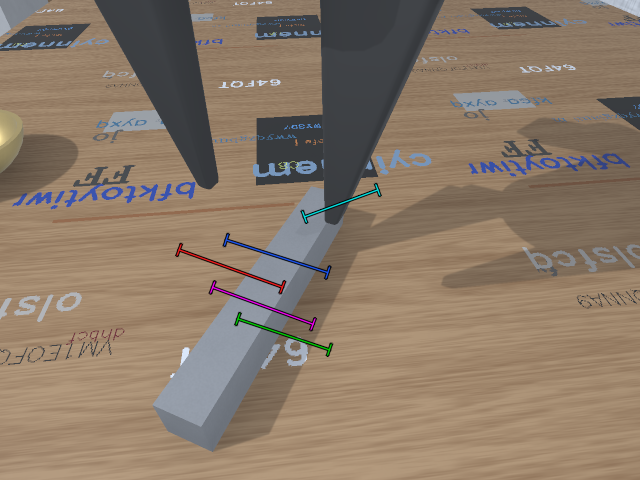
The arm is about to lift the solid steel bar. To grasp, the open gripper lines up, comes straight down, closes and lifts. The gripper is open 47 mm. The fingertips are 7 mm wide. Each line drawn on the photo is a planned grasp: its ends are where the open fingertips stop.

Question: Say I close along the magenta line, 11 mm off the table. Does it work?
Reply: Yes.

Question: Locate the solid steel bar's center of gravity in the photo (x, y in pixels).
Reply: [272, 290]
